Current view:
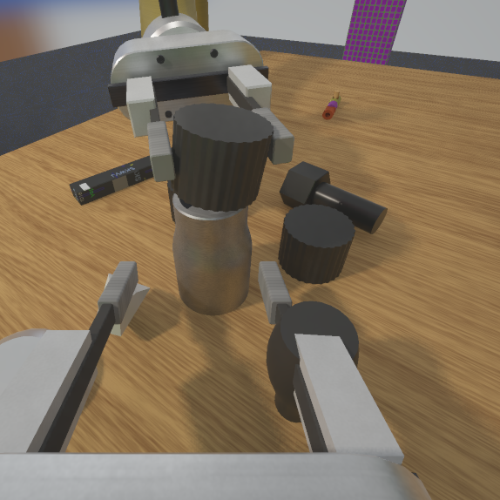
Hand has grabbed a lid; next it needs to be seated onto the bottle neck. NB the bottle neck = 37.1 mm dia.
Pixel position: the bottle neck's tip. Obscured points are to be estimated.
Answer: (210, 195)

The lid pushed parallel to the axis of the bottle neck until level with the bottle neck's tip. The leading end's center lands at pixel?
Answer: (214, 194)

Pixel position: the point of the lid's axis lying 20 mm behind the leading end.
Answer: (220, 146)

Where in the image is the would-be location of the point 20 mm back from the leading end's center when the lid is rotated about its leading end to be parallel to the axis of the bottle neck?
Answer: (213, 146)

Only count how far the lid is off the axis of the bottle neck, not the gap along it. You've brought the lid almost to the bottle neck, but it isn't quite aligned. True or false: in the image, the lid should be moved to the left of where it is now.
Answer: True

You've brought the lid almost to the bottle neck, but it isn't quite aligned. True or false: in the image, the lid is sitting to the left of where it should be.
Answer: False

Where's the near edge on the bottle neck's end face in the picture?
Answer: (210, 218)

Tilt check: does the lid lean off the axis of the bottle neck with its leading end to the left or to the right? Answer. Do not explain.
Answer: left

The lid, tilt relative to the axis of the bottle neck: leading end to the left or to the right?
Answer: left

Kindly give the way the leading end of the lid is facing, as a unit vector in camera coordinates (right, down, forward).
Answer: [-0.12, 0.76, 0.64]

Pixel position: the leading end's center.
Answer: (214, 185)

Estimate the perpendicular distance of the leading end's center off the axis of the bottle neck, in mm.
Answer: 2
